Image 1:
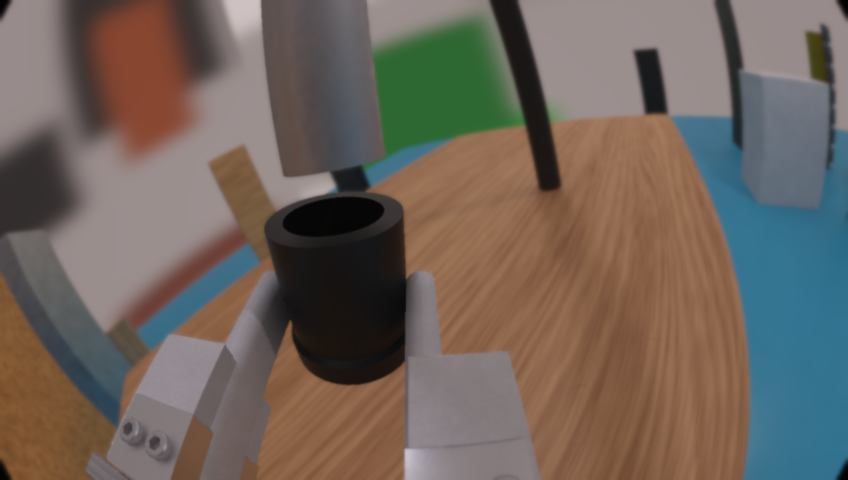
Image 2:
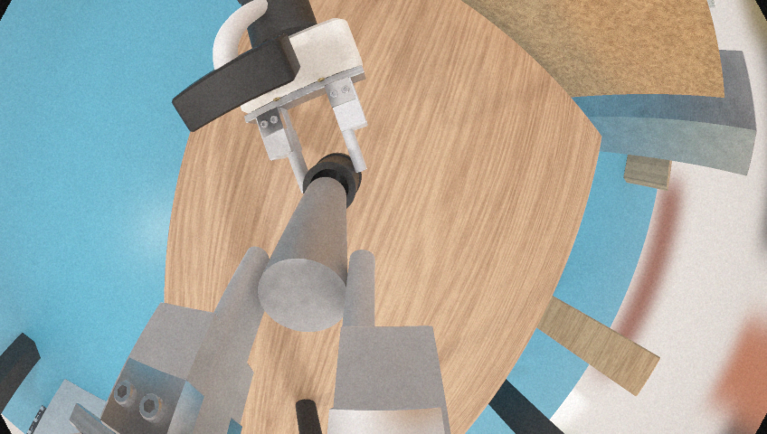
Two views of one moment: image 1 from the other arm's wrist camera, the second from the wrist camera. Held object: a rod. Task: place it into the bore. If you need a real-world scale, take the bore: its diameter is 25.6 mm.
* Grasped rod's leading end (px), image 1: (333, 163)
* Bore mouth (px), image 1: (332, 213)
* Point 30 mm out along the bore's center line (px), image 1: (321, 88)
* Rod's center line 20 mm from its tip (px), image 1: (321, 81)
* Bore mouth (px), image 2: (328, 188)
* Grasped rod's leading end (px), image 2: (325, 197)
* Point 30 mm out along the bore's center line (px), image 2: (319, 201)
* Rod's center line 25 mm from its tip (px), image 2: (322, 211)
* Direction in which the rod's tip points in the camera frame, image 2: [-0.13, -0.34, 0.93]
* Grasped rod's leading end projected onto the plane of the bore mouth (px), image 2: (328, 192)
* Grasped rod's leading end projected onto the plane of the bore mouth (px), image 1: (338, 209)
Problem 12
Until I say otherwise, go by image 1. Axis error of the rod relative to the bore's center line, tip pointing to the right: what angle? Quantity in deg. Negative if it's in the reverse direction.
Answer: +4
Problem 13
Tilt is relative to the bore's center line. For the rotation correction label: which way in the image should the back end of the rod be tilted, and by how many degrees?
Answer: Right, 4°
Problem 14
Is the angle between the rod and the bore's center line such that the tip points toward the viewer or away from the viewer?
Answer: Toward
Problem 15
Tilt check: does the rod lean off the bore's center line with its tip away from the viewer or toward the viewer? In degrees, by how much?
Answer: 4 deg toward
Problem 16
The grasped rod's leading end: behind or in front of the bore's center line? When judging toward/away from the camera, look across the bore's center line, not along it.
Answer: Behind
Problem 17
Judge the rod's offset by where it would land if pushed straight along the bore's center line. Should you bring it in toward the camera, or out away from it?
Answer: In toward the camera
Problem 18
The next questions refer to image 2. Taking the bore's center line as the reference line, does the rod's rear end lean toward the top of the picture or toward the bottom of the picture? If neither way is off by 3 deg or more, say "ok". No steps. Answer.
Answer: ok
